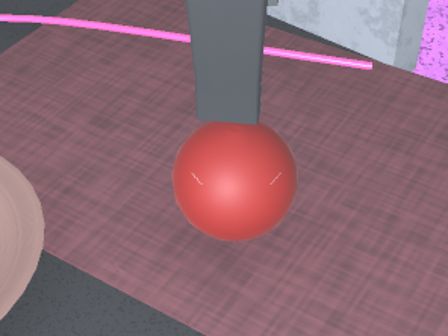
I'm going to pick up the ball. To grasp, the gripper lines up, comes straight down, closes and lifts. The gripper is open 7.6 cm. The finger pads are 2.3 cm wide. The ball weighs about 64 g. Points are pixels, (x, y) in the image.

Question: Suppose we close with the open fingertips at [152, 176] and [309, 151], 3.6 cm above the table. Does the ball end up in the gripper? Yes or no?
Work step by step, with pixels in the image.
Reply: Way in: clear.
The fingers overlap it by 2.3 cm from their tips.
Width at the pads: 5.6 cm
Once gripped, the pads press on it about 10° from head-on.
Weight: about 64 g
Center of mass: [234, 178], 0.4 cm horizontally from the middle of where it's gripped
The pads can hold that.
Answer: Yes
